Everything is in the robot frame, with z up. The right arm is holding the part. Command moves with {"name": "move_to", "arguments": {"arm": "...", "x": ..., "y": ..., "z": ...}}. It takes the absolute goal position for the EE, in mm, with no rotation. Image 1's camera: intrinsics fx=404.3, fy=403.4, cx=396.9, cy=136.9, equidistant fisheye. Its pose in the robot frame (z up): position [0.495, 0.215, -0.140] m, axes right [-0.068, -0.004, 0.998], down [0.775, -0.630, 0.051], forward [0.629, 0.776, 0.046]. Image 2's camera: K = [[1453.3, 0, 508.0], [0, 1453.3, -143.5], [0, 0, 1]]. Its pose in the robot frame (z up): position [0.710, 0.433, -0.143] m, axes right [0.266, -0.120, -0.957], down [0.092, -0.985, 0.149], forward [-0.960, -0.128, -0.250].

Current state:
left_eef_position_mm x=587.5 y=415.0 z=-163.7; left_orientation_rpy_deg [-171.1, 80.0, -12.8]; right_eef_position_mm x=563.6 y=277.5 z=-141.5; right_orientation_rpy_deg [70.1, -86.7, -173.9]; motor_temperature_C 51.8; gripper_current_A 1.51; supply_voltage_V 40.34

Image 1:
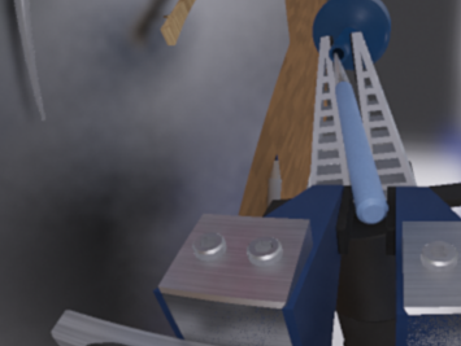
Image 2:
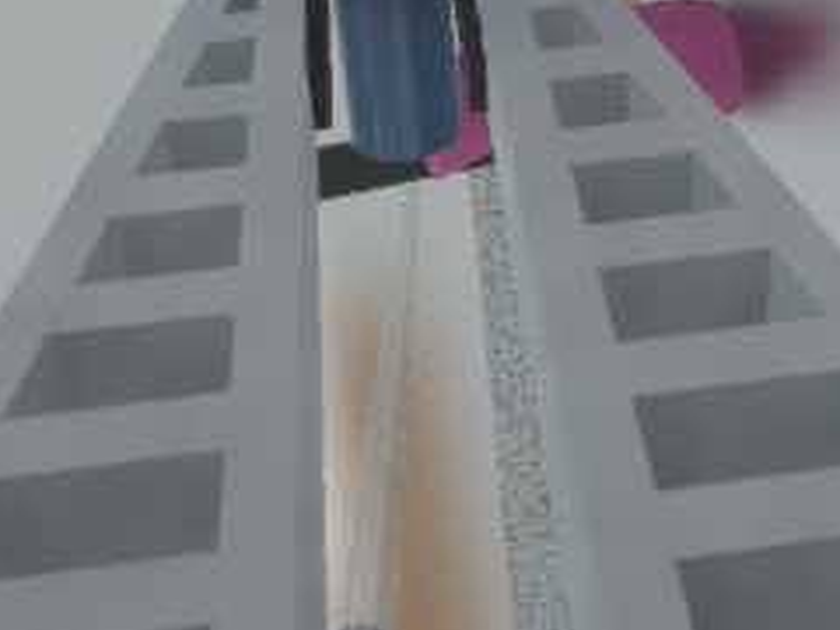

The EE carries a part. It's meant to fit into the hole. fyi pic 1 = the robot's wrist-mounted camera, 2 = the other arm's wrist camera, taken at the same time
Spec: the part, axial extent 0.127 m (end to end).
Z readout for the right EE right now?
-141.5

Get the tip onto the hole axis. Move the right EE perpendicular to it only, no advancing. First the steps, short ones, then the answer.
Now at x=563.6 y=277.5 z=-141.5
Move by x=1.4 y=-0.4 z=0.2
x: 563.6 + 1.4 = 565.0
y: 277.5 - 0.4 = 277.1
z: -141.5 + 0.2 = -141.3
=> {"name": "move_to", "arguments": {"arm": "right", "x": 565.0, "y": 277.1, "z": -141.3}}
